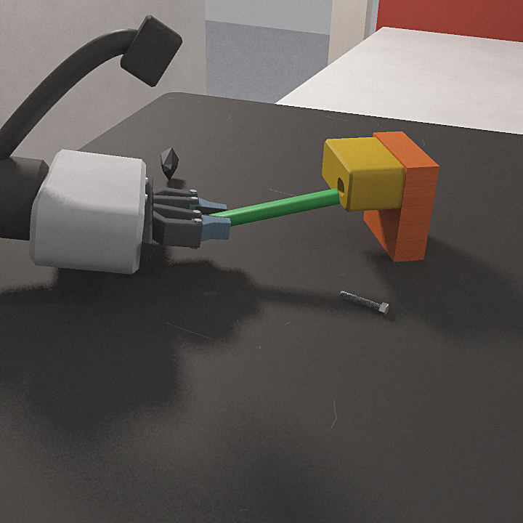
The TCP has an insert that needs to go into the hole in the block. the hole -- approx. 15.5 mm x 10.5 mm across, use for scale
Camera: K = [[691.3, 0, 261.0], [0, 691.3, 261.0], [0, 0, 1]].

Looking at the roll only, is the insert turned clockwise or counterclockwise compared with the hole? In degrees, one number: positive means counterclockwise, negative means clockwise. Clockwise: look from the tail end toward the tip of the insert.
6
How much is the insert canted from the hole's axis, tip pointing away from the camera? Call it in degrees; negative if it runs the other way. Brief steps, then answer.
If it were straight, the insert would be seen about 73° from end-on
It's seen about 85° from end-on
Its tail end leans 85 - 73 = 12° farther from the camera, so its tip points closer to the camera
=> -12
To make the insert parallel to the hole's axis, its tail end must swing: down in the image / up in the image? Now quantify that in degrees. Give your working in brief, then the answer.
Tip at (338, 196)
50 mm back along its center line: (262, 211)
If it were straight, that would be at (262, 200)
The difference has a component of 11.4 px down in the image
At about 1.56 px/mm, that's 11.4 / 1.56 = 7.3 mm
Its tail end leans asin(7.3 / 50) = 8° that way, so its tip points up in the image
=> Up, 8 degrees
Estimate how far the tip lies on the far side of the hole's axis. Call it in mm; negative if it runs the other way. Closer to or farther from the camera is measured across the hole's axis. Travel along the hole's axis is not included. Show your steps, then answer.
Tip at (338, 196), hole at (340, 186)
Gap along the axis ≈ 4.4 mm
Pushed straight in, it lands at (344, 195)
Its miss has a component of 3.8 px closer to the camera
Scale that way ≈ 0.46 px/mm
Offset = 3.8 / 0.46 = 8.3 mm
=> -8.3
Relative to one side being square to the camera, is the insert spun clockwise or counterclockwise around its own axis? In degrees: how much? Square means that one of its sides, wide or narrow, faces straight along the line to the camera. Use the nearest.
Clockwise, 21 degrees
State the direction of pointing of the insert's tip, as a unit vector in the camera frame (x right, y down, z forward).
[0.98, -0.20, -0.04]
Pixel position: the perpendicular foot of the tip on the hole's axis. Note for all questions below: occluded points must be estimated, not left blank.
(334, 187)
